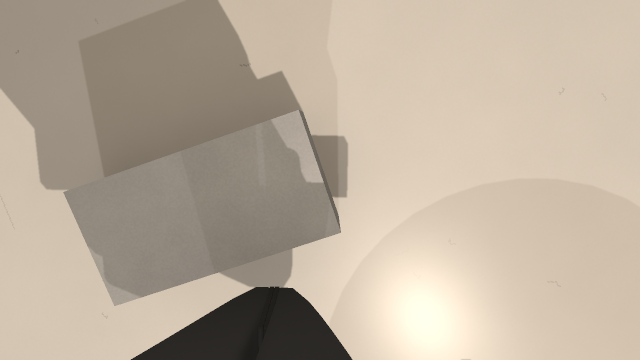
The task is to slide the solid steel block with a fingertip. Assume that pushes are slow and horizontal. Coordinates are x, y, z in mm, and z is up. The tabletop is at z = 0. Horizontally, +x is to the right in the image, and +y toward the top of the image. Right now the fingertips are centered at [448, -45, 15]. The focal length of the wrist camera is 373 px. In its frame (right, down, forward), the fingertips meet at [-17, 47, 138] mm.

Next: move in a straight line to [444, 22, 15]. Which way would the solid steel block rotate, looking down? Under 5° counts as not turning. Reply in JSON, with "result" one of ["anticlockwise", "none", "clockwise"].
{"result": "anticlockwise"}

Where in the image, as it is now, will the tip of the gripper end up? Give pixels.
[261, 124]

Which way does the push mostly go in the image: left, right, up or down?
up
